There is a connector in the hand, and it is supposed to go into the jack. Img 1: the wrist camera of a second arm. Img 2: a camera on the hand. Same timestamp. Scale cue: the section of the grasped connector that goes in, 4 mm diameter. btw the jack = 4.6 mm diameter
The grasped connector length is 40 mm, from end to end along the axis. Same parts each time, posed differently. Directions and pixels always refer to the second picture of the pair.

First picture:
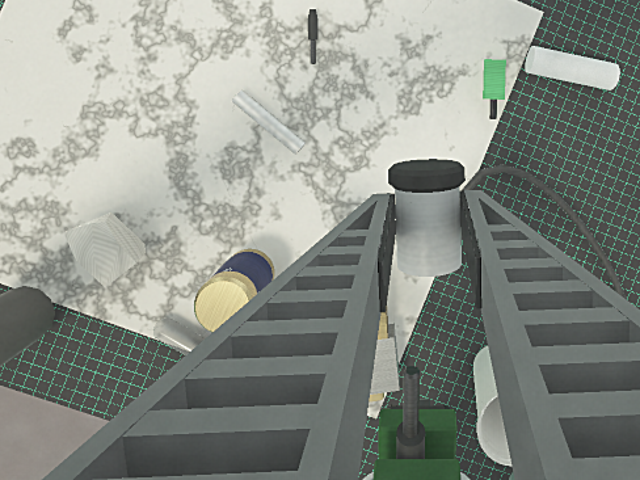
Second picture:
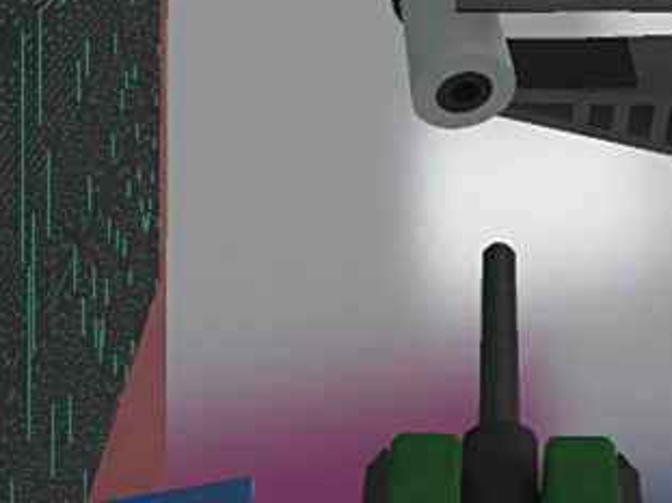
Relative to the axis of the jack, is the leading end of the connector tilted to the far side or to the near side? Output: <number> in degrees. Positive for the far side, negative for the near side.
4
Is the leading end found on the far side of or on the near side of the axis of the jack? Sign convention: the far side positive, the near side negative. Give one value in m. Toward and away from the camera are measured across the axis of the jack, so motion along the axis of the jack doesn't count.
-0.0051
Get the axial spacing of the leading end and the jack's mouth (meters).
0.0259

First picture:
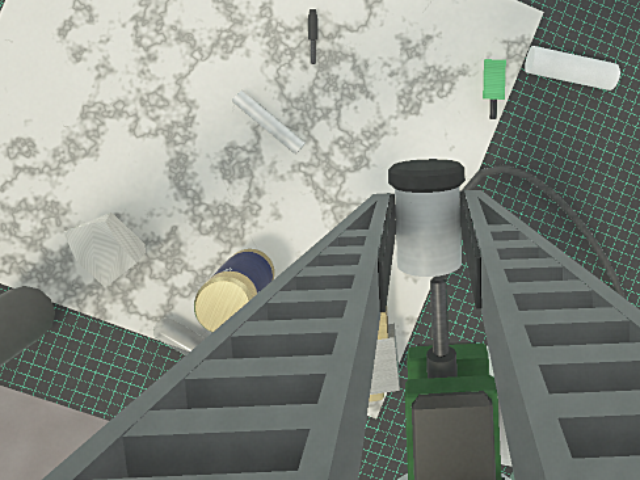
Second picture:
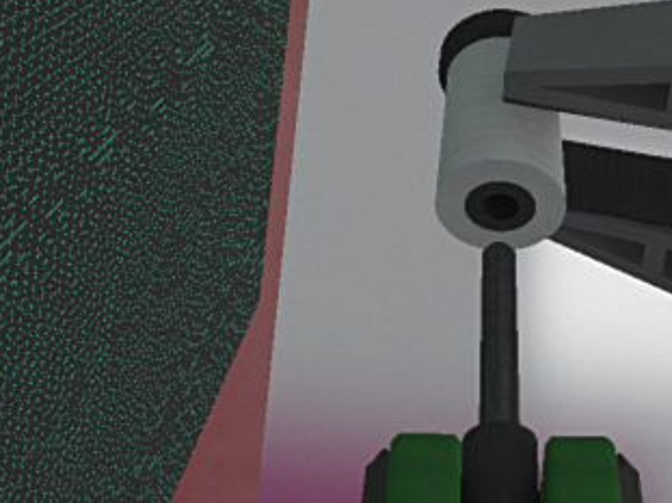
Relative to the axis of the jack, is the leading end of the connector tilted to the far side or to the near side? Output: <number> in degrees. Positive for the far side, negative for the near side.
-1
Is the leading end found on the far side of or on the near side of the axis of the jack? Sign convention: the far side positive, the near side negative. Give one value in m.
0.0020
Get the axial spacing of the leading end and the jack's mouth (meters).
0.0038

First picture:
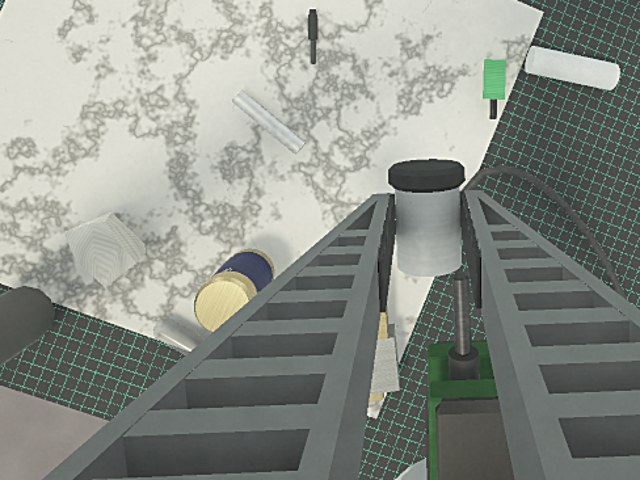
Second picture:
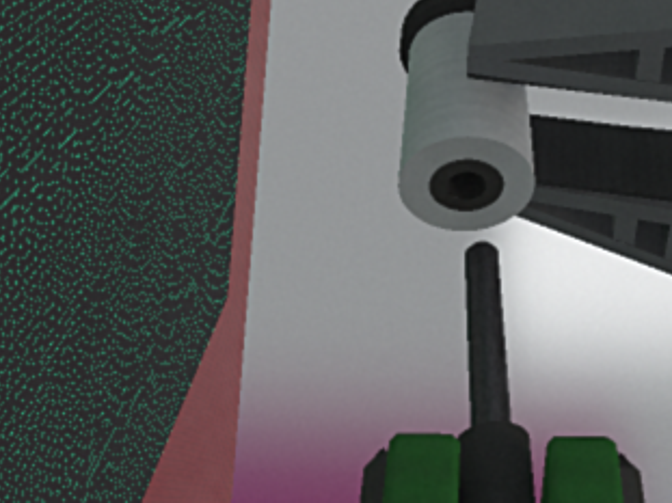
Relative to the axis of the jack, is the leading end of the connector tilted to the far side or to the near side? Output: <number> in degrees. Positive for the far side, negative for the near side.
0
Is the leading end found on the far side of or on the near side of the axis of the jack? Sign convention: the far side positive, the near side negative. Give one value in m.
0.0074
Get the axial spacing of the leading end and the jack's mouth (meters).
0.0024

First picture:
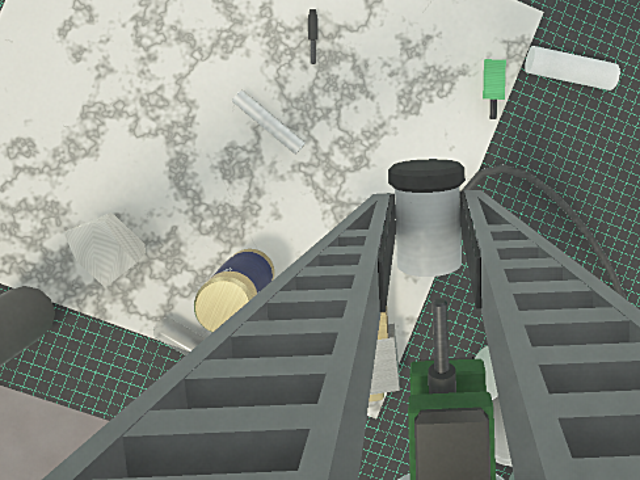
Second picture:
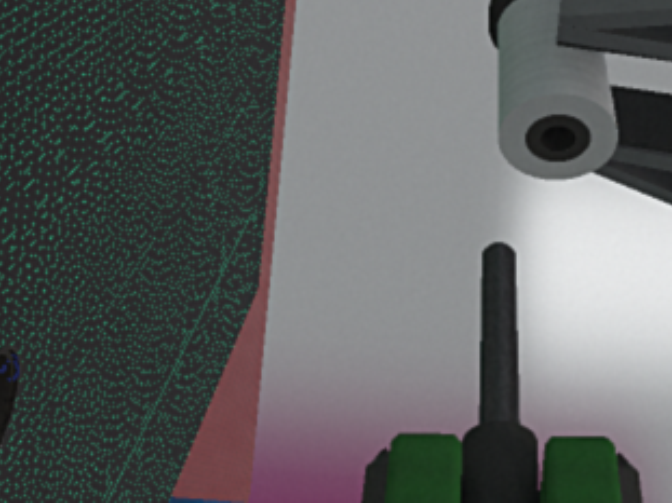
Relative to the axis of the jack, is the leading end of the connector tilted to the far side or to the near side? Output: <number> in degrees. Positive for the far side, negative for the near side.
0
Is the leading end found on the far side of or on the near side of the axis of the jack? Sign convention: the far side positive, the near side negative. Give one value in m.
0.0017
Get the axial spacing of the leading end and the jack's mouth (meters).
0.0130
